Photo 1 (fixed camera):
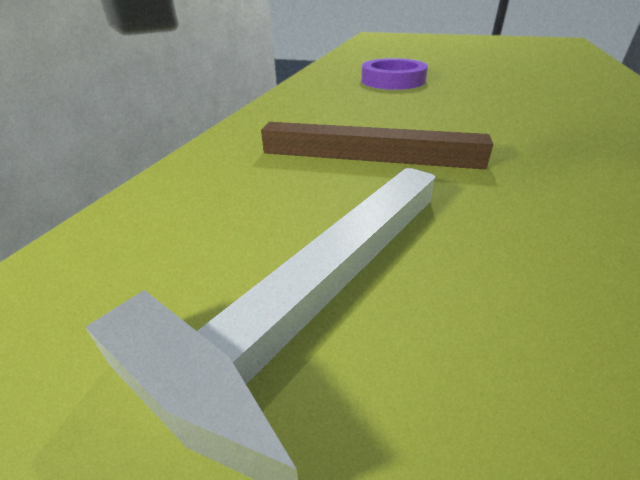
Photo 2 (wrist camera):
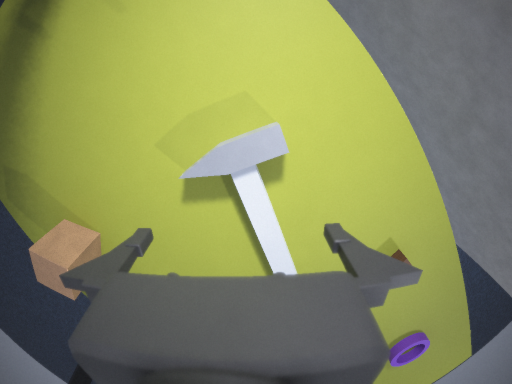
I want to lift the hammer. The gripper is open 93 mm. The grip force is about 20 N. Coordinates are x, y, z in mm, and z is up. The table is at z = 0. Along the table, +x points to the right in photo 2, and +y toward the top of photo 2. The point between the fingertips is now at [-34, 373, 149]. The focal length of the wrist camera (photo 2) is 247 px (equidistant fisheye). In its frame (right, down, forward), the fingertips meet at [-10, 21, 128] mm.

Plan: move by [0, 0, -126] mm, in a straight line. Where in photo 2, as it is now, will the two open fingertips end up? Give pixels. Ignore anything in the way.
[197, 170] and [289, 167]

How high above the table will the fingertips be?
23 mm

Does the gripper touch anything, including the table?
Yes

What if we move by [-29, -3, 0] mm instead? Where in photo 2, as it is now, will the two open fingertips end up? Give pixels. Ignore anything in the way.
[111, 235] and [269, 236]

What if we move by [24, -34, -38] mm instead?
[210, 248] and [335, 242]

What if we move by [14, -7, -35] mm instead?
[190, 216] and [328, 212]

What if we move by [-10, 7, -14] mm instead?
[143, 210] and [301, 206]
